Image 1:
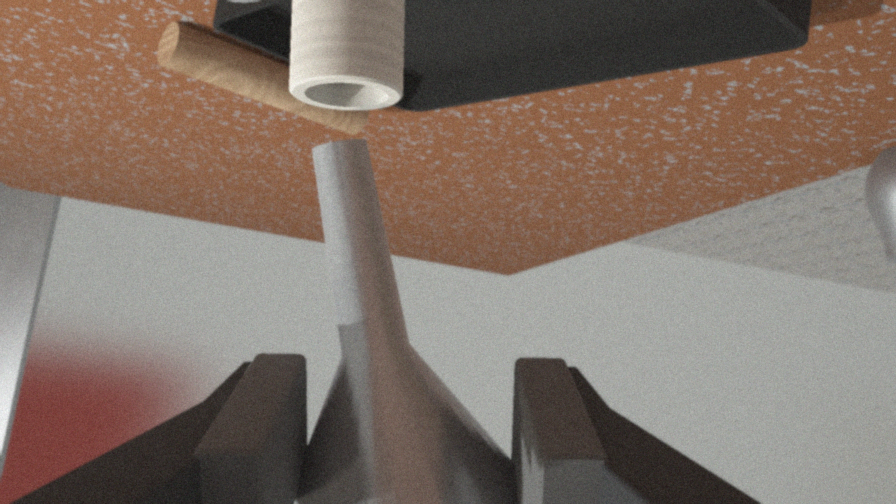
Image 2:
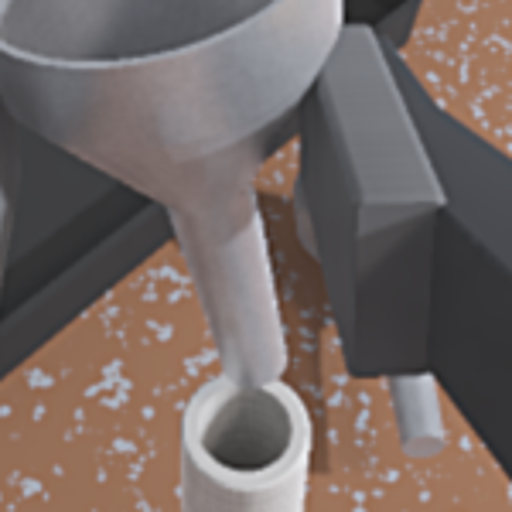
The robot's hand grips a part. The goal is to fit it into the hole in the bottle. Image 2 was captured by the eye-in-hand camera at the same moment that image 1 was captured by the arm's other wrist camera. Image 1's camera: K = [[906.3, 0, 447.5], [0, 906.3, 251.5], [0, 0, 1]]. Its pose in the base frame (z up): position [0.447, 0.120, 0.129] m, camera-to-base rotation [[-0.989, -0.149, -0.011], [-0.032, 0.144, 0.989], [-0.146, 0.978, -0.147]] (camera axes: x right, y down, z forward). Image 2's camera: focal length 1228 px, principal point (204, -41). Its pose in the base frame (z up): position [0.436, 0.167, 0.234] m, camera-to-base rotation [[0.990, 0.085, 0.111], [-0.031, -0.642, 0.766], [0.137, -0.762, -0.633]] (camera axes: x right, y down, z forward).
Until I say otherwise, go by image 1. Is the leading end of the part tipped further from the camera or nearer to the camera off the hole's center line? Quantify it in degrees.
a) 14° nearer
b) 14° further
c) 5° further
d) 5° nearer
d

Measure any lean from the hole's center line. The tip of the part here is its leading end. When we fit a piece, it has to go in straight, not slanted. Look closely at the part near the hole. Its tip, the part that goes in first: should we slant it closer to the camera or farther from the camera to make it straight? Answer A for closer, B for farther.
B

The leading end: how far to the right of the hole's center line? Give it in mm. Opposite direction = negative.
-0.8

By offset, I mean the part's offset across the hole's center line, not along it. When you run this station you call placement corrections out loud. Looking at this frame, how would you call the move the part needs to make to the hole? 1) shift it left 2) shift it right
2

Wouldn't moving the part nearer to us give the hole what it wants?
Yes

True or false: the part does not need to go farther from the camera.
True
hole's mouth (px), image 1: (346, 95)
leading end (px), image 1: (339, 144)
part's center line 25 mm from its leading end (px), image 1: (368, 306)
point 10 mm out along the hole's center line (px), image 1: (344, 162)
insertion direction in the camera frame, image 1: [0.02, -0.99, 0.12]
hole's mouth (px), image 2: (245, 427)
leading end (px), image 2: (254, 361)
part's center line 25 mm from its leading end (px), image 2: (217, 223)
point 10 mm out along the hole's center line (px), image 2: (247, 383)
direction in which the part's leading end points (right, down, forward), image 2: [0.19, 0.82, 0.53]
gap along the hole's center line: 6.1 mm
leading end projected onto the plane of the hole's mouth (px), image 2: (252, 388)
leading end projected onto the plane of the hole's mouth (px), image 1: (340, 105)

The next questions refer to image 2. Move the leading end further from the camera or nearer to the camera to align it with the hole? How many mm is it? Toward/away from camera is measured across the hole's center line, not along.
5.7 mm nearer

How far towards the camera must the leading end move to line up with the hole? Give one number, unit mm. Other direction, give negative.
+5.7

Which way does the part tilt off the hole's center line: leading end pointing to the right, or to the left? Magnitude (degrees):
12° right

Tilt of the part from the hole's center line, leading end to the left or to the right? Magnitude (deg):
12° right
